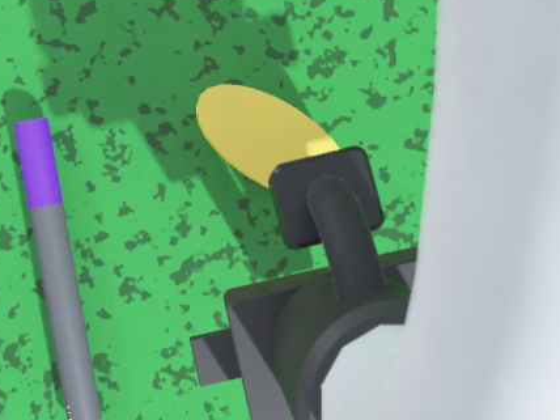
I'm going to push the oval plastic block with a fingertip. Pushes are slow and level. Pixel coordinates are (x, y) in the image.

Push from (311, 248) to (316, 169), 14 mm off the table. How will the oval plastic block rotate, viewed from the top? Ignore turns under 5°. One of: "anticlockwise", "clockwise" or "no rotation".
anticlockwise
